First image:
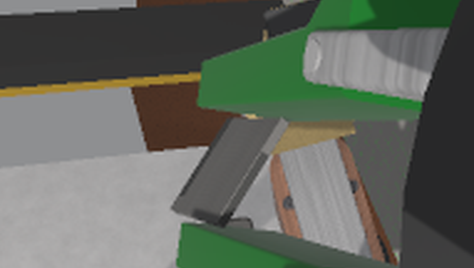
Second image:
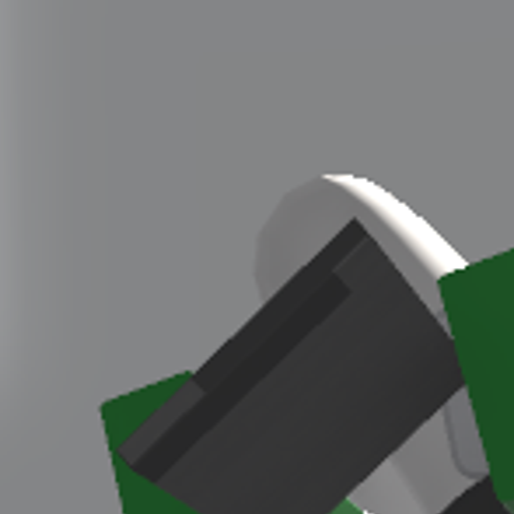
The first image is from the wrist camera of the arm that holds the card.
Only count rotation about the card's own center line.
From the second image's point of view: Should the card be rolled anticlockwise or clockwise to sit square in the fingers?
clockwise
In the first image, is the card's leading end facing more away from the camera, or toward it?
away
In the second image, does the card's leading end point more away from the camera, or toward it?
toward
